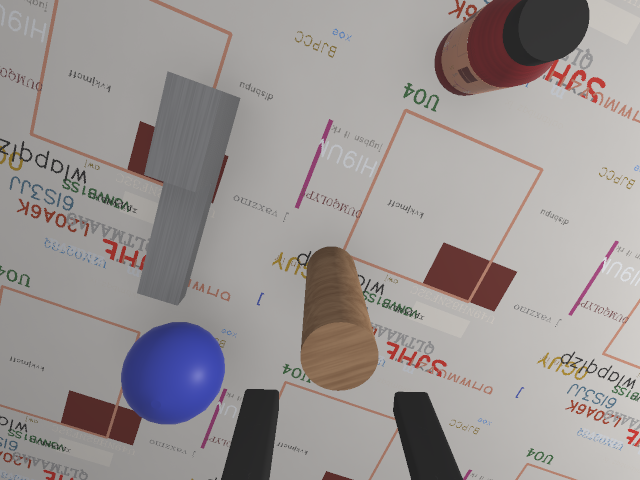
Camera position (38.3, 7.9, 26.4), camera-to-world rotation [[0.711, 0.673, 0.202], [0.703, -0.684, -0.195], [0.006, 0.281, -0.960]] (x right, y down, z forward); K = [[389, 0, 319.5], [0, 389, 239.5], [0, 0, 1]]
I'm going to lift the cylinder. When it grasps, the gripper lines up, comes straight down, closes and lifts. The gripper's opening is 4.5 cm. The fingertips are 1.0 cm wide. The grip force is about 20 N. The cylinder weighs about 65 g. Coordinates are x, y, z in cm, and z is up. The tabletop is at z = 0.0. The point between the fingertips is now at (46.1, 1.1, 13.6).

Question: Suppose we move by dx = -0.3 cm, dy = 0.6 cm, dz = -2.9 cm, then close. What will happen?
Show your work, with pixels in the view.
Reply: Open fingertips: (287, 346) and (386, 348)
Their height above the table: 10.7 cm
Way in: clear.
The fingers overlap it by 0.5 cm from their tips.
Width at the pads: 3.4 cm
Once gripped, the pads press on it head-on.
Weight: about 65 g
Center of mass: (334, 303), 0.2 cm horizontally from the middle of where it's gripped
The pads can hold that.
Answer: It's held firmly, and lifts cleanly.

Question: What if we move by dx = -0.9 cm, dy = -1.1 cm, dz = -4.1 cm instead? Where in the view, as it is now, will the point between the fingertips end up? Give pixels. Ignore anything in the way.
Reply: (303, 348)

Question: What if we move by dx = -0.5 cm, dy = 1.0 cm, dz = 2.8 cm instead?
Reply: (352, 433)
